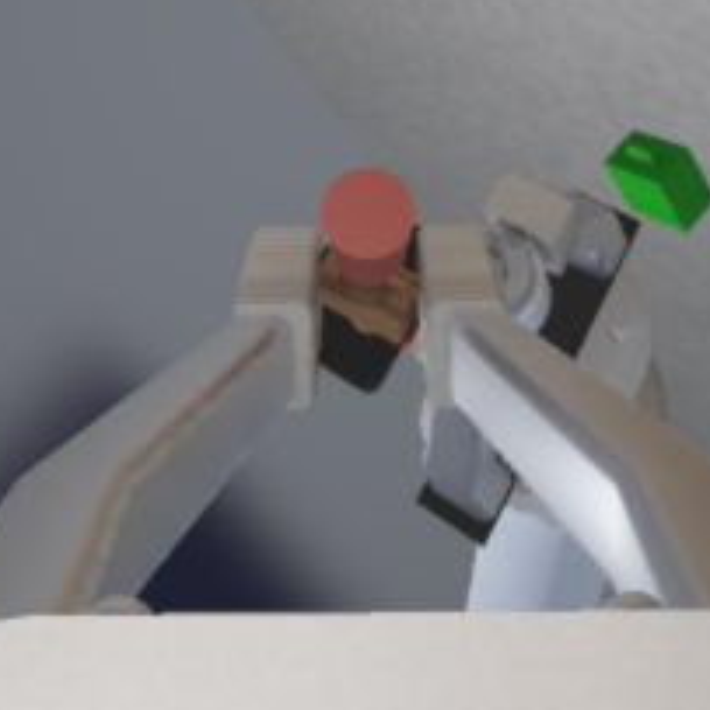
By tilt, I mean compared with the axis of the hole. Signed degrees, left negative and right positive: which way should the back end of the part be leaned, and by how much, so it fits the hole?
-13°
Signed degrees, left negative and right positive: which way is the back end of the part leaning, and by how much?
+13°
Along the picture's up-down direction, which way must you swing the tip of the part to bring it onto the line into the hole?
Upward
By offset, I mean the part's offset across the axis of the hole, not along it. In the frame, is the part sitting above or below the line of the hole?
Below
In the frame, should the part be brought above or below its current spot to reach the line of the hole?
Above
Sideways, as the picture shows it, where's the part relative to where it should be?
Too far left
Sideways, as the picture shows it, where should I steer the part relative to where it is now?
Further right
